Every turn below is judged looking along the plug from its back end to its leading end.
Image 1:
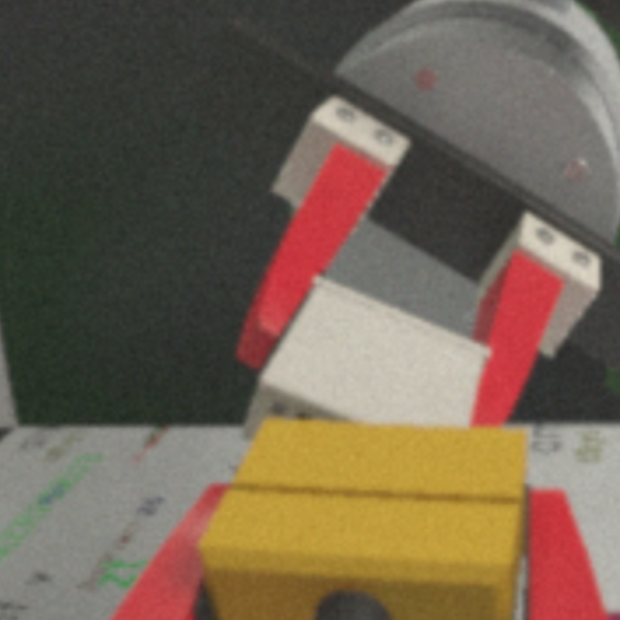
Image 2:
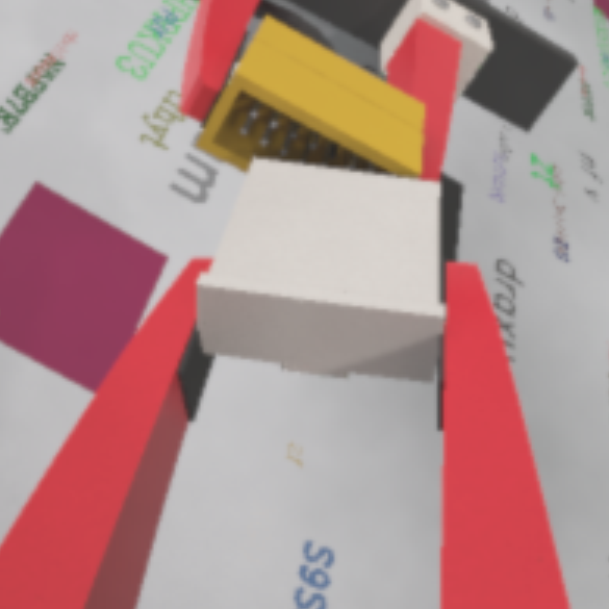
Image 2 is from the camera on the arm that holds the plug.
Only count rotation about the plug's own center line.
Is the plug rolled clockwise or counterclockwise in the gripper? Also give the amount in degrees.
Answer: clockwise, 8°
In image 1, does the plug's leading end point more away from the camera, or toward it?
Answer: toward
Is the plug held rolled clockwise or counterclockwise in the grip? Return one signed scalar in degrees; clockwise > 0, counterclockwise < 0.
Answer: 8
